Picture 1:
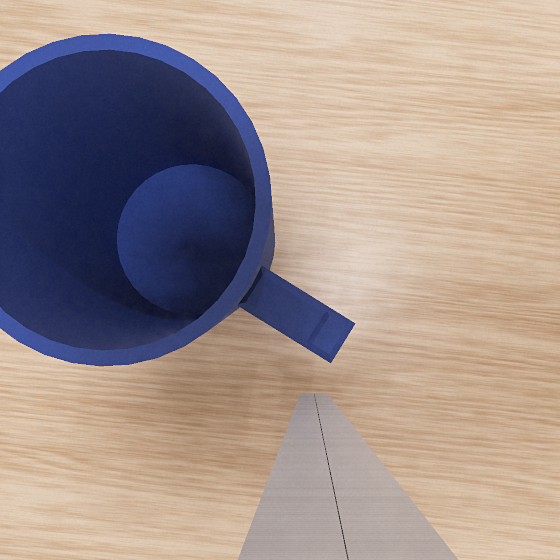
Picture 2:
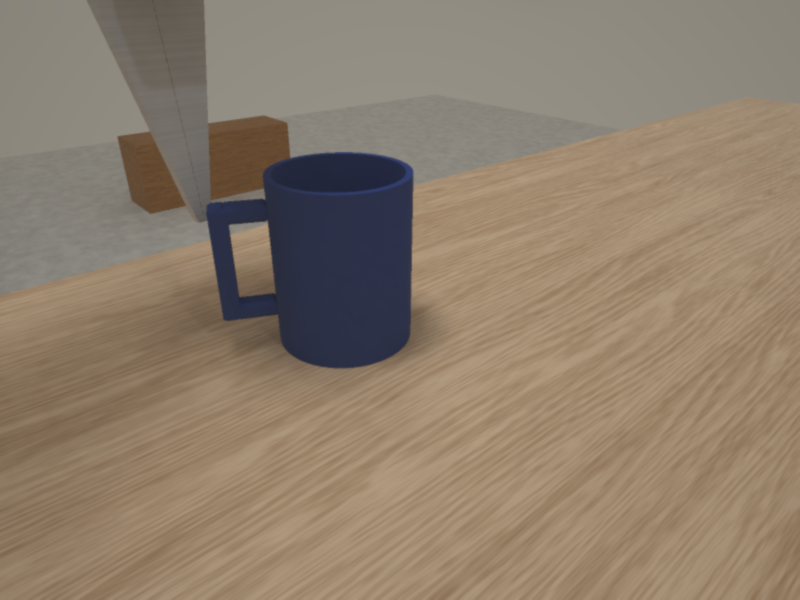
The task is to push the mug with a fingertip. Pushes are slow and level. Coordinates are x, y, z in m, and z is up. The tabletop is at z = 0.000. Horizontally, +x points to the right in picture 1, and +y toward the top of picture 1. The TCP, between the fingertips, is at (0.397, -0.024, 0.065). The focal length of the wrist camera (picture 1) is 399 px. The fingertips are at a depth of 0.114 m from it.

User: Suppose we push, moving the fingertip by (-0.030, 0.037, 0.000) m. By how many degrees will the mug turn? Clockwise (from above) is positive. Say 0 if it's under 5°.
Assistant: 0

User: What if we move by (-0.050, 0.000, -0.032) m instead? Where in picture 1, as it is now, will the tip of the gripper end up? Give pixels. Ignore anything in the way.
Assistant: (168, 373)

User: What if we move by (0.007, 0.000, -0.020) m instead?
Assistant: (328, 380)

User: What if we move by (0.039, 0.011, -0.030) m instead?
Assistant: (413, 343)

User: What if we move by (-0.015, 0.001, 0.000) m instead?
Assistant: (261, 394)

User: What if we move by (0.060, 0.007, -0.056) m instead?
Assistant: (442, 344)

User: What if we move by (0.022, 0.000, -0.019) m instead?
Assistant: (372, 381)

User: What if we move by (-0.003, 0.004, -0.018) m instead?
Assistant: (301, 371)
